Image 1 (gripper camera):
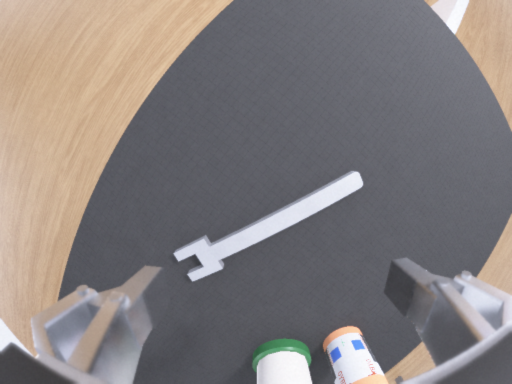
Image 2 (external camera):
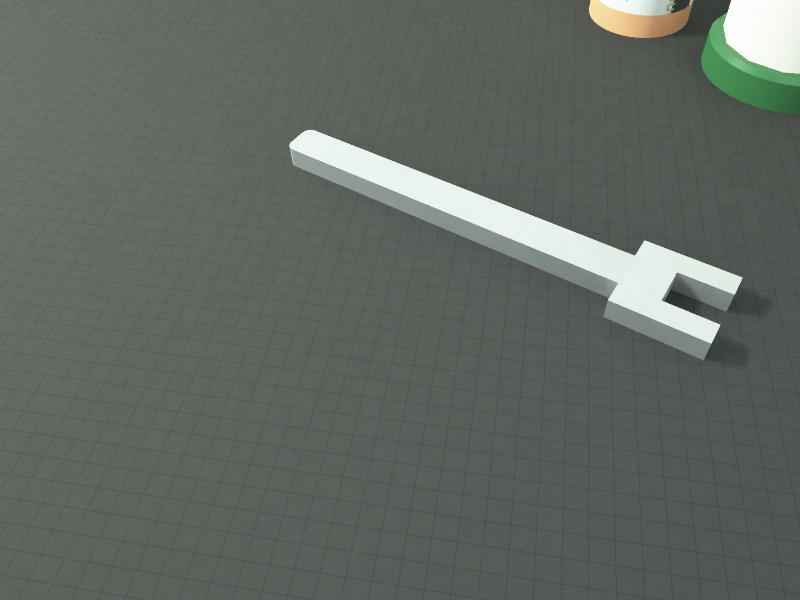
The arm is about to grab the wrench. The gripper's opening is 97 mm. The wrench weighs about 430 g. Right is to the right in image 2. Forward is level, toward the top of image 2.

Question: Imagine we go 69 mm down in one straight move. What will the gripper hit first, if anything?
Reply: Nothing
